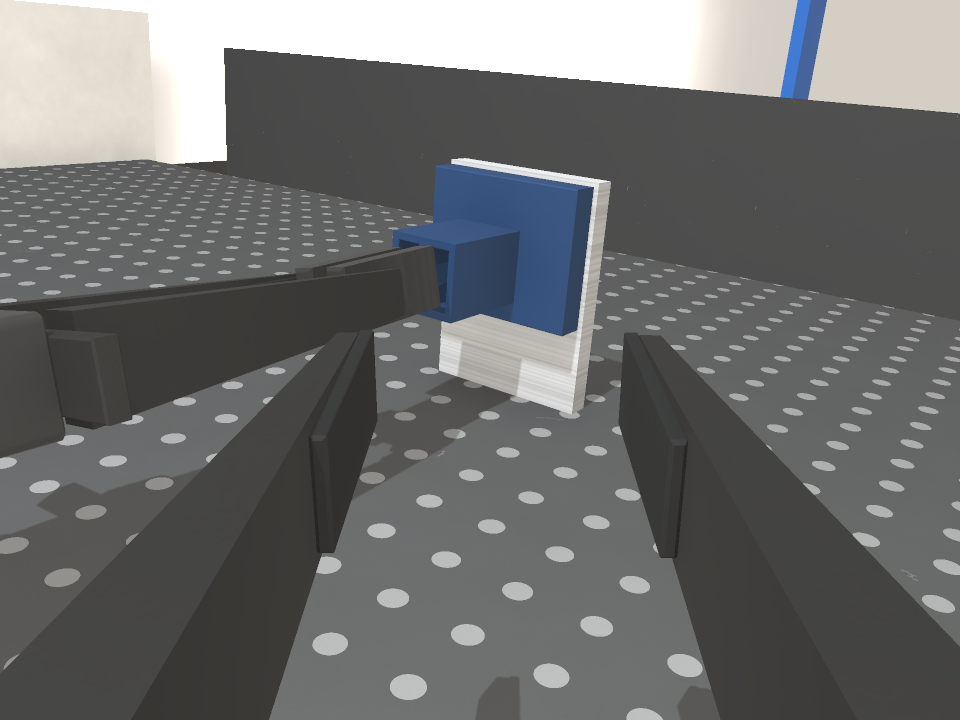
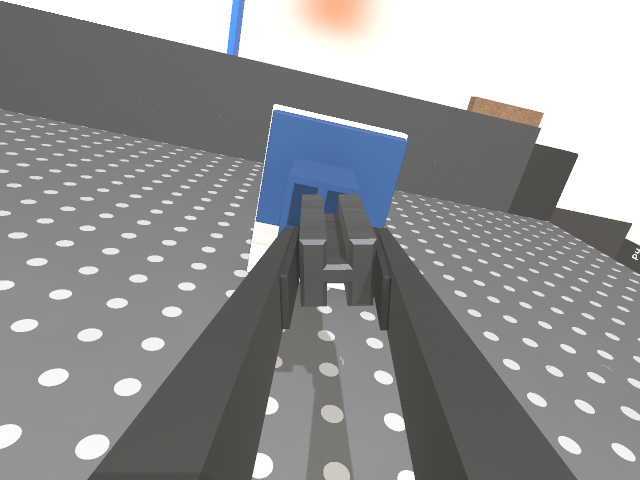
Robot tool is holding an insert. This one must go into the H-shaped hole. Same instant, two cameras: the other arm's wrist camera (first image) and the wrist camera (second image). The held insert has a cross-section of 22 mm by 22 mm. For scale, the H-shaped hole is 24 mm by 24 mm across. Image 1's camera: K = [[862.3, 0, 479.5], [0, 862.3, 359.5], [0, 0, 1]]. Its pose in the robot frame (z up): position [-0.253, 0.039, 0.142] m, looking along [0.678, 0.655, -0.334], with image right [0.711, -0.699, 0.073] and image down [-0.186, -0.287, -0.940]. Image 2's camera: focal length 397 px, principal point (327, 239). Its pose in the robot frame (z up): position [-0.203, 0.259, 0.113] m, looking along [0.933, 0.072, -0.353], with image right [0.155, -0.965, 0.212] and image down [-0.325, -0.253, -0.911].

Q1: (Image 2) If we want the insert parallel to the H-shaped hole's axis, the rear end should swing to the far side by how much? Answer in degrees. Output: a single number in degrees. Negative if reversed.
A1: -1

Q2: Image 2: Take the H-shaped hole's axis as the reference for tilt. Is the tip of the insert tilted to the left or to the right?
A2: The tip is tilted to the left.

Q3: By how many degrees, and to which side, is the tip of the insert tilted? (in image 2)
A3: 2° to the left

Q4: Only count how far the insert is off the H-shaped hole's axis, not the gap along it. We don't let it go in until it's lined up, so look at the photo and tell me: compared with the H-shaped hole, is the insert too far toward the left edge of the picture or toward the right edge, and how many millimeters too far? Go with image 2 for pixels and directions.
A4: Toward the right edge, 5.5 mm

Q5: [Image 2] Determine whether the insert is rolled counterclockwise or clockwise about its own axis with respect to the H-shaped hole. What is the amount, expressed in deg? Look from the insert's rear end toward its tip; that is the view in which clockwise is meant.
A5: 12° counterclockwise
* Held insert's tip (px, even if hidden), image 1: (415, 276)
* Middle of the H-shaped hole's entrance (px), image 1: (421, 276)
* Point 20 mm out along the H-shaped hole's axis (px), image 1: (386, 285)
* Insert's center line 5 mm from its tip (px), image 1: (406, 278)
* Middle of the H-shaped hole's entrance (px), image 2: (317, 216)
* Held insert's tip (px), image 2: (330, 219)
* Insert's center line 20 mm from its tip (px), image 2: (332, 238)
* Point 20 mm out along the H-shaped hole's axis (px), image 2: (316, 232)
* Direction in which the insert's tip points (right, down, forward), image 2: [-0.04, -0.38, 0.92]
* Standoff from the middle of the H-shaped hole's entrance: 9.8 mm
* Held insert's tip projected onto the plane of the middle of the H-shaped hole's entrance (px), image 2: (329, 212)
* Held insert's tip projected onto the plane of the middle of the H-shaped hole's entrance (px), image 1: (432, 271)
